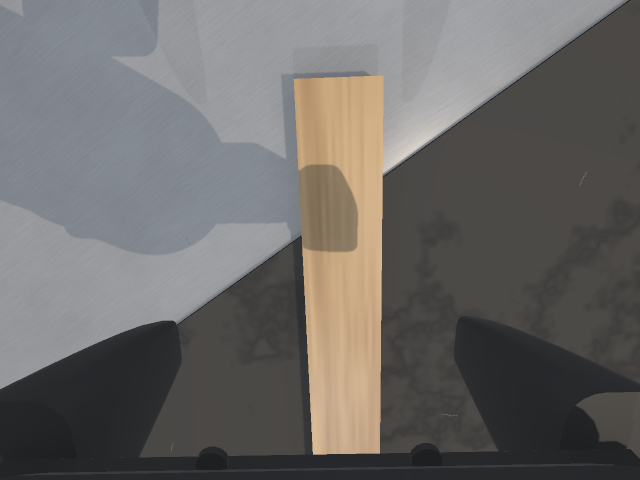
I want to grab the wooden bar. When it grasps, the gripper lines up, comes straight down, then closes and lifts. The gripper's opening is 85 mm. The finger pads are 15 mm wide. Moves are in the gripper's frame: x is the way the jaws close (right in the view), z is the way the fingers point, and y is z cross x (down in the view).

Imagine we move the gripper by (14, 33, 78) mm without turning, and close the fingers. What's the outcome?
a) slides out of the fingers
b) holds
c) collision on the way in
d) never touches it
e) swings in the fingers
b
